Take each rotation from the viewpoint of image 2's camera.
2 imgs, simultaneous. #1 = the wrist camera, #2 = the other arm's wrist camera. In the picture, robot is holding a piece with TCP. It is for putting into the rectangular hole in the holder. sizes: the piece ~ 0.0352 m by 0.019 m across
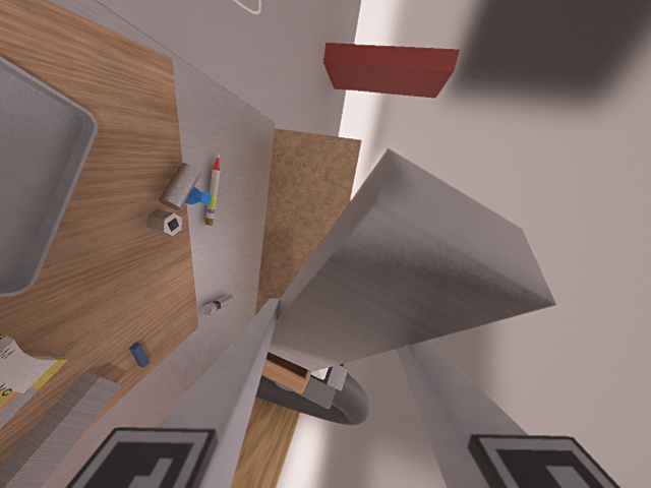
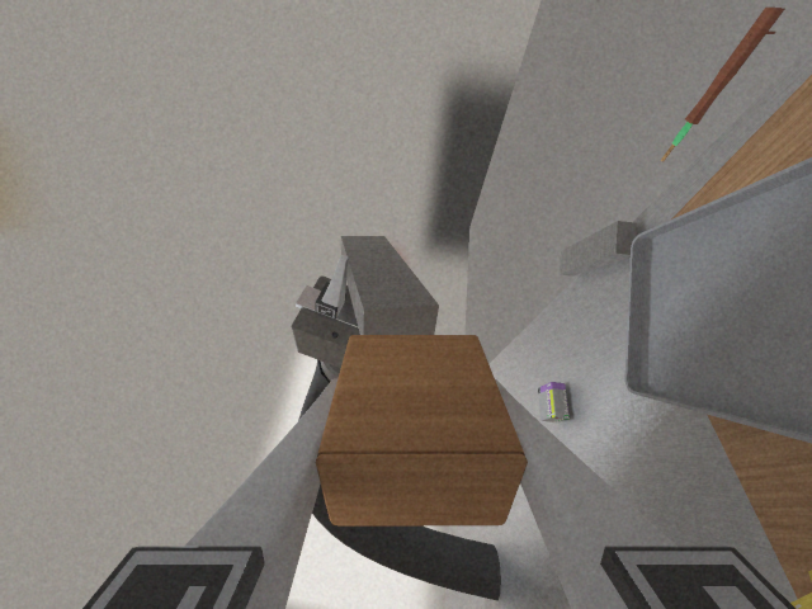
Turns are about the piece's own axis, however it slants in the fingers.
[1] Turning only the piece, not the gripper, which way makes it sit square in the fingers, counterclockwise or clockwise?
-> Clockwise
